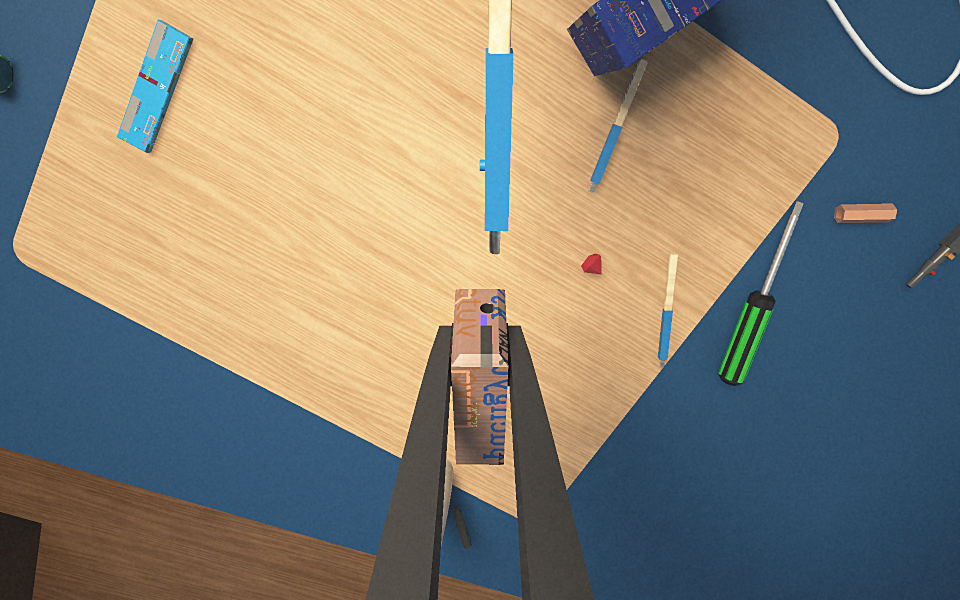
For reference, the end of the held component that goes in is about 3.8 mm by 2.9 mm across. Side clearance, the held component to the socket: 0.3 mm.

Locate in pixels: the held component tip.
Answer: (495, 251)
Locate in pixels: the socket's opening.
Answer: (487, 308)
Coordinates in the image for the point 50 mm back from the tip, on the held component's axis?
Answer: (499, 52)
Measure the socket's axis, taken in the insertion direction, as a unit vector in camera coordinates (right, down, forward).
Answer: [0.00, 0.75, 0.66]
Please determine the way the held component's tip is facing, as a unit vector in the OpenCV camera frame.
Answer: [0.00, 0.83, 0.55]
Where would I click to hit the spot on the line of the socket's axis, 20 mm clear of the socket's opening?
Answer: (488, 252)
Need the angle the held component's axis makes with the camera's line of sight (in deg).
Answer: 61°
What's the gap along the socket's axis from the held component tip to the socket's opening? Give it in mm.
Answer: 19.5 mm
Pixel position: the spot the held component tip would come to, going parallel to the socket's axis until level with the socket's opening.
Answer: (494, 305)
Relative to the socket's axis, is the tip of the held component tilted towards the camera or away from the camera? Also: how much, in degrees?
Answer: Towards, 8°
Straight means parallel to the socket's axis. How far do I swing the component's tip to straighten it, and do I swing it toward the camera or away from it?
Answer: 8°, away from the camera
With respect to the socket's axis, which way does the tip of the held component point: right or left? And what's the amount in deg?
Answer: 0°
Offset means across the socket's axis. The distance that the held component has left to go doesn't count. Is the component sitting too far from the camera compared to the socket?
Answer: Yes
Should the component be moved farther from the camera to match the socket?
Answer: No
